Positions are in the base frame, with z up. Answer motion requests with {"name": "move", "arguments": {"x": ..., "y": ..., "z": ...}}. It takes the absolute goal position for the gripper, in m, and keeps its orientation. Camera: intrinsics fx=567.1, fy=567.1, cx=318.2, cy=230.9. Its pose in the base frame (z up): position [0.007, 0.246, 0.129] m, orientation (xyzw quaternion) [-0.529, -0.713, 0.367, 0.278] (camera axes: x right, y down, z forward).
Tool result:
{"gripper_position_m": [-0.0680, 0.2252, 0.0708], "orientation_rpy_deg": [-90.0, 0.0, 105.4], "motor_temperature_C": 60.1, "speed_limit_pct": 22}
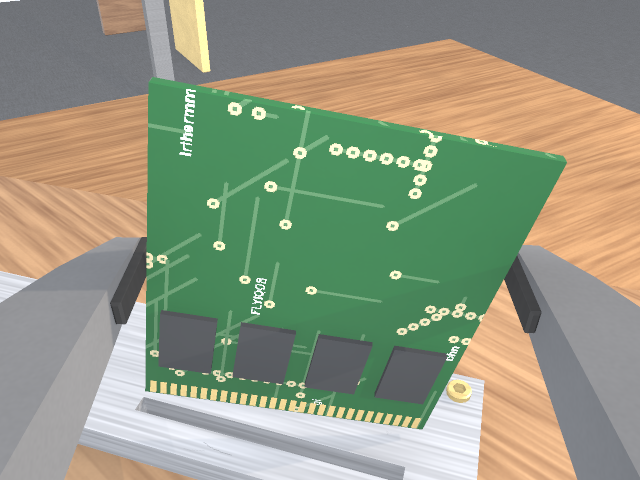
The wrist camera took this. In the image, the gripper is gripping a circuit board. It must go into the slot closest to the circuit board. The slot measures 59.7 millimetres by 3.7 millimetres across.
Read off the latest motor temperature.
60.1 C
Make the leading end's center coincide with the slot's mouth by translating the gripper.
{"name": "move", "arguments": {"x": -0.0651, "y": 0.2208, "z": 0.0632}}
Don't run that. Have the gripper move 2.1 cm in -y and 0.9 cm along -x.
{"name": "move", "arguments": {"x": -0.0770, "y": 0.2042, "z": 0.0708}}
